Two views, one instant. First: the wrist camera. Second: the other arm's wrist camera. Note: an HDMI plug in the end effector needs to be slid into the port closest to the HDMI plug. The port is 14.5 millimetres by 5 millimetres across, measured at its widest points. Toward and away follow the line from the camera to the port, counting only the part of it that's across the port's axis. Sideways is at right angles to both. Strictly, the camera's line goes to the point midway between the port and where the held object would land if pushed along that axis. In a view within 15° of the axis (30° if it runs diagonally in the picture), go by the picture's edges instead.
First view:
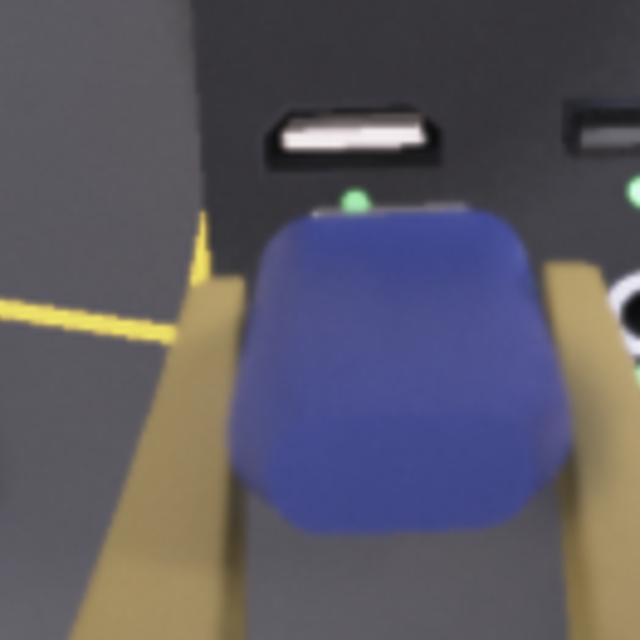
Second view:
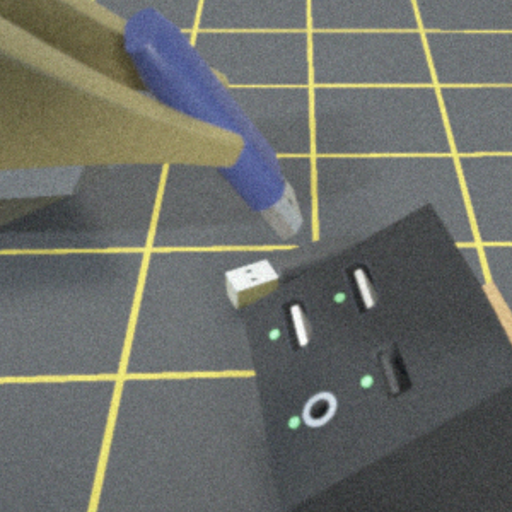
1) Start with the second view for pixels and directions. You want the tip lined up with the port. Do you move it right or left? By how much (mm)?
Right, 3.1 mm
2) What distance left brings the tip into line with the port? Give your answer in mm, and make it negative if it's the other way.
-3.1
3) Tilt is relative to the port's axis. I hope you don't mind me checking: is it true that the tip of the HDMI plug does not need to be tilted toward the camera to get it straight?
No
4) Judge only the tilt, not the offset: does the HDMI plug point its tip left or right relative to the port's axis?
Right
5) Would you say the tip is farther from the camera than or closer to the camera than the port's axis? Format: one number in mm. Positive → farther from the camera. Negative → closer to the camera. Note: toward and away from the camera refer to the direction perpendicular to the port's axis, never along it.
-3.5
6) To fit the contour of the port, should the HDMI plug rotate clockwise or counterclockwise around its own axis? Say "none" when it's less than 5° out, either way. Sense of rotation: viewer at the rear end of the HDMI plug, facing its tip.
none
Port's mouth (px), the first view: [352, 139]
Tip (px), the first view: [391, 238]
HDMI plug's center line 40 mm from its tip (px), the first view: [399, 424]
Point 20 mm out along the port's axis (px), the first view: [338, 183]
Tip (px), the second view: [288, 211]
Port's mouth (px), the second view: [362, 285]
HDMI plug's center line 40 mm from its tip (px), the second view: [166, 61]
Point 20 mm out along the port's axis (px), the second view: [317, 224]
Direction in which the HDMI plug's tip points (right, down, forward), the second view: [0.44, 0.69, 0.57]
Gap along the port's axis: 29.3 mm
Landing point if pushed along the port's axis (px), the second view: [357, 304]
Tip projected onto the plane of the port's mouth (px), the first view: [403, 165]
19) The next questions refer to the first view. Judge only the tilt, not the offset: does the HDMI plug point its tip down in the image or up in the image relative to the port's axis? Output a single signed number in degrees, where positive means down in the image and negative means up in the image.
-1
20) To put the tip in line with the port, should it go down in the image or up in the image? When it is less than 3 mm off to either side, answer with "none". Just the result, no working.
none
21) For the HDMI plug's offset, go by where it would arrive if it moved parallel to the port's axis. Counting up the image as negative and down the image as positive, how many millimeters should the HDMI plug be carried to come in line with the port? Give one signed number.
-2.1 mm
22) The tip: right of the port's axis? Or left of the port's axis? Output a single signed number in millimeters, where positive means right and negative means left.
4.1
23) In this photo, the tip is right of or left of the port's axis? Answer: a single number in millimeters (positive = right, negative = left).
4.1
